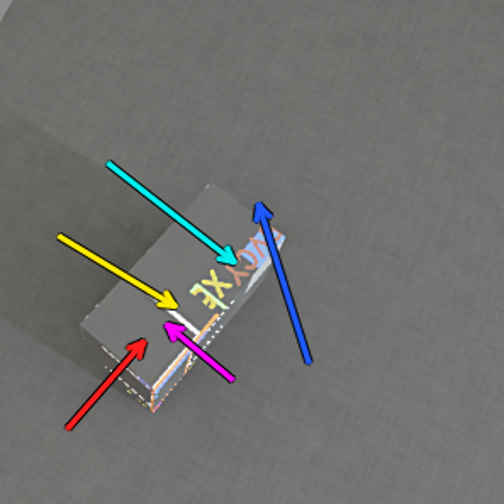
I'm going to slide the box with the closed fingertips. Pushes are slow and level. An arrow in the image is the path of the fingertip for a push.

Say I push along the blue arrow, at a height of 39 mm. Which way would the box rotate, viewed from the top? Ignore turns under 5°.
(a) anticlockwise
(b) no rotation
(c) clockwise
a
